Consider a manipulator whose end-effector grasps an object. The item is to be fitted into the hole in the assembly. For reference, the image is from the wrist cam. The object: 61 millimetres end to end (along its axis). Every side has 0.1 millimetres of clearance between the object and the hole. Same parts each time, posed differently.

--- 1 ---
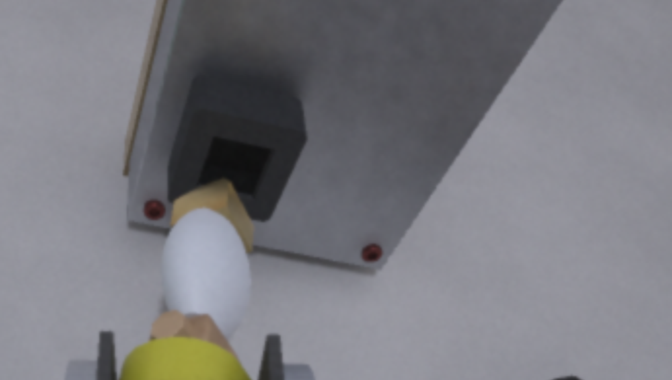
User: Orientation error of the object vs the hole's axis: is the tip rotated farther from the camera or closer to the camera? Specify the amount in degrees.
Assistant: farther, 2 degrees
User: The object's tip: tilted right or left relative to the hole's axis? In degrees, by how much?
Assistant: right, 6 degrees
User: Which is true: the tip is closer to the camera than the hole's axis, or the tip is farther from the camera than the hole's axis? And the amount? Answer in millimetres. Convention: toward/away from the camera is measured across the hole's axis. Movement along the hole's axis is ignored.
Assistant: closer, 2 mm

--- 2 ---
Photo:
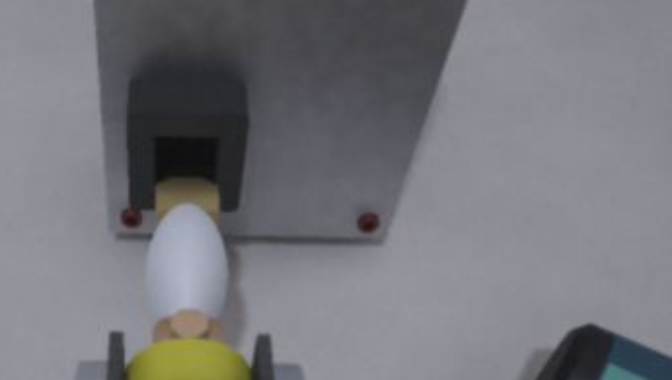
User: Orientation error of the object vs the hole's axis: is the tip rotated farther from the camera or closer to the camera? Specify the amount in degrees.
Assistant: 0 degrees
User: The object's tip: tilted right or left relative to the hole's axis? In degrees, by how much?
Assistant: 0 degrees
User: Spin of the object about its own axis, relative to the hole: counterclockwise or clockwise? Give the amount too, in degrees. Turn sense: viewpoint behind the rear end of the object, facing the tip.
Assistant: 0 degrees
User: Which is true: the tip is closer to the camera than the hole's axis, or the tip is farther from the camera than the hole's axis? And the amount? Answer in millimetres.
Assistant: 0 mm

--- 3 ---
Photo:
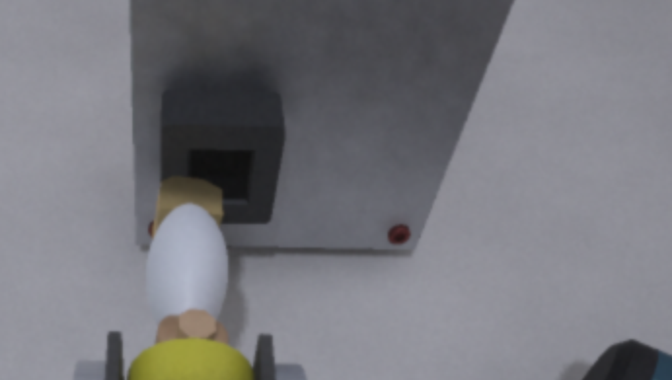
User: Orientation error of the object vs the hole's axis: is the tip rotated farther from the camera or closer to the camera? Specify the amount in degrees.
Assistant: 0 degrees
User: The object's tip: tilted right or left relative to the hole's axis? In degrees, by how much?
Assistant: 0 degrees
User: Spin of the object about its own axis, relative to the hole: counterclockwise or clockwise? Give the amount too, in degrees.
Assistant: clockwise, 7 degrees

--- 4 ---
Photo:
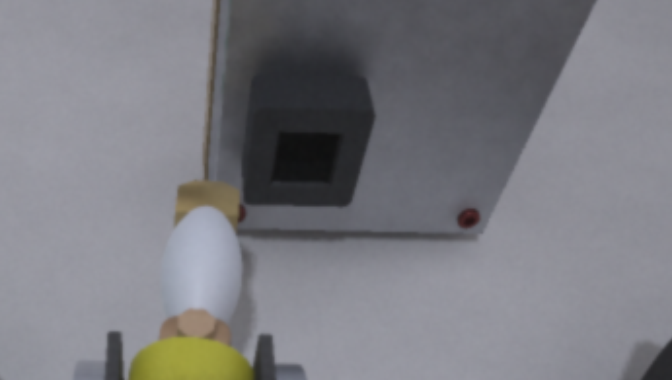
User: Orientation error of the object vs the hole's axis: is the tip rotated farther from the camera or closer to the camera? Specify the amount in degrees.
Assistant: farther, 2 degrees
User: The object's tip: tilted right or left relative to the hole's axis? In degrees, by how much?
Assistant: right, 4 degrees
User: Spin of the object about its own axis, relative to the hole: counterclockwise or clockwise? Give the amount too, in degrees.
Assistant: 0 degrees
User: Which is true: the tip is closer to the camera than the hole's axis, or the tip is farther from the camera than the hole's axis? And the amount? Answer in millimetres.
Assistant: closer, 3 mm

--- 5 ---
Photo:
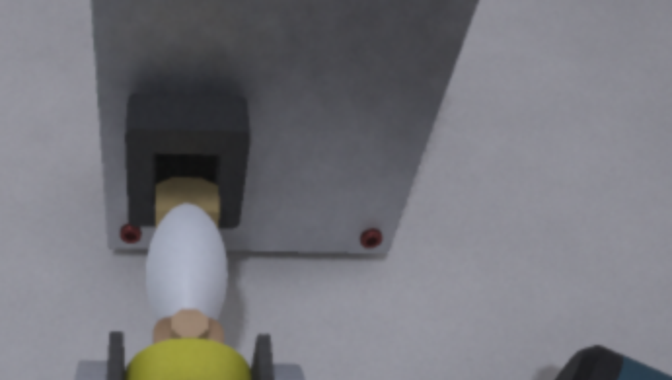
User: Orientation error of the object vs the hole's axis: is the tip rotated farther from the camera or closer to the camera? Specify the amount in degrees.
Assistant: 0 degrees
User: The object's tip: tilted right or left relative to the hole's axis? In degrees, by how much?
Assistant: 0 degrees
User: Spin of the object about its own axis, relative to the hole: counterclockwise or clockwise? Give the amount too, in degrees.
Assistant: 0 degrees
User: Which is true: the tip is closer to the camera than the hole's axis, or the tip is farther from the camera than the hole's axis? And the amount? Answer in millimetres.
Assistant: 0 mm

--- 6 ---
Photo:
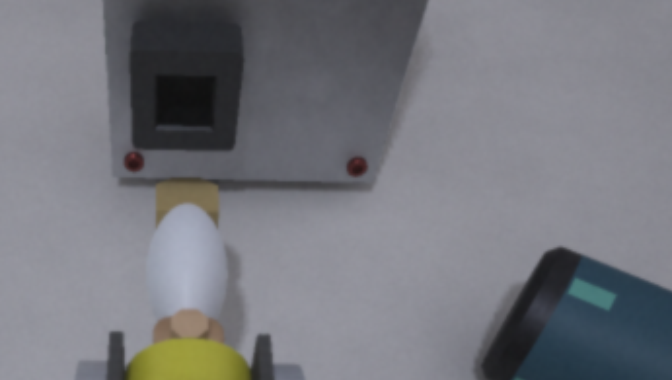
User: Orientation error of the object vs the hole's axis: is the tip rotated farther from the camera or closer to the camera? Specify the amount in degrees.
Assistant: 0 degrees
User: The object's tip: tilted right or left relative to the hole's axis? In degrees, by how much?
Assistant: 0 degrees
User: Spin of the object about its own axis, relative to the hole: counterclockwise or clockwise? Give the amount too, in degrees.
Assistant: 0 degrees
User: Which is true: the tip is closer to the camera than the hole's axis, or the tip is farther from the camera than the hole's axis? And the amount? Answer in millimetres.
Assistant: 0 mm

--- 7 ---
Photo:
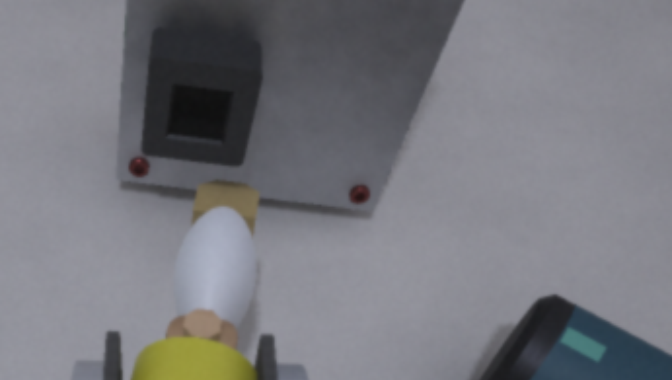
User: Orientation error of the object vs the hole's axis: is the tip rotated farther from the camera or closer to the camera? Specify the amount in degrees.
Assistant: farther, 1 degree
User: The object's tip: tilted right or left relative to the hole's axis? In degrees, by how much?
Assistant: right, 7 degrees
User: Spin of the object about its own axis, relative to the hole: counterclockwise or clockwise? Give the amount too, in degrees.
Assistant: counterclockwise, 5 degrees
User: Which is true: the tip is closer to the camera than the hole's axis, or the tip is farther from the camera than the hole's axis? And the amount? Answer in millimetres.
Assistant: 0 mm

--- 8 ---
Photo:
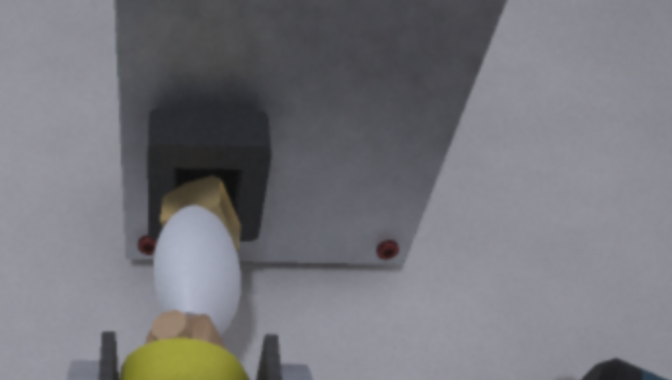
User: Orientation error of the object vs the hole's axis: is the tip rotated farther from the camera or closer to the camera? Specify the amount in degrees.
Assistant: farther, 1 degree
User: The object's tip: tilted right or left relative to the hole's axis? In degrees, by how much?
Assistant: right, 4 degrees
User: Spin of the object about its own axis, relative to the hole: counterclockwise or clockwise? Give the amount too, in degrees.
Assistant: counterclockwise, 24 degrees
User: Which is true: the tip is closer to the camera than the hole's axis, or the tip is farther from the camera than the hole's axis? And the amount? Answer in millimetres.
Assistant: closer, 2 mm
